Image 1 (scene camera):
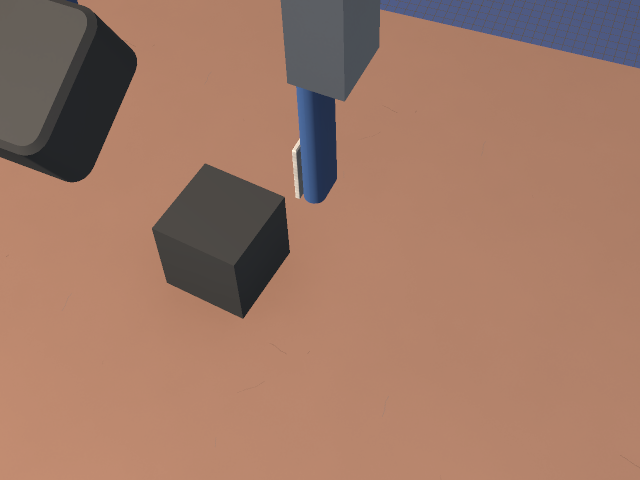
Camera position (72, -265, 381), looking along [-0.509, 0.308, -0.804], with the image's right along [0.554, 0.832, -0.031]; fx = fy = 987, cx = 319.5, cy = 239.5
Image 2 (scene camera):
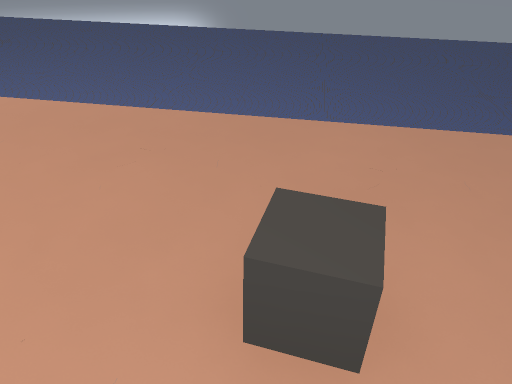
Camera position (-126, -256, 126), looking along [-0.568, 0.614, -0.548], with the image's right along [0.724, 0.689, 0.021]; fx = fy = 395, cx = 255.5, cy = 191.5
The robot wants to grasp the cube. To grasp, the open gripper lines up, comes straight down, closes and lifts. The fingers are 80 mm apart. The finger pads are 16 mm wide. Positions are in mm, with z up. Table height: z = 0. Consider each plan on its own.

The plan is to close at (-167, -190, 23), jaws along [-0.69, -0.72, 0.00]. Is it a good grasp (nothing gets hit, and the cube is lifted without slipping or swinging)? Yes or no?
No

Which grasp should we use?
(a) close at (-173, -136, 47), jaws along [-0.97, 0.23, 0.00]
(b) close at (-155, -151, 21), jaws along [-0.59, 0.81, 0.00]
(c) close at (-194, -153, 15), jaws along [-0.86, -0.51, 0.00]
(c)

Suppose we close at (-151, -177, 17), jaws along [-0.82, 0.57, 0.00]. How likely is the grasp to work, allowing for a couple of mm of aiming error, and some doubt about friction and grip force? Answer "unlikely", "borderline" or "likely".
unlikely
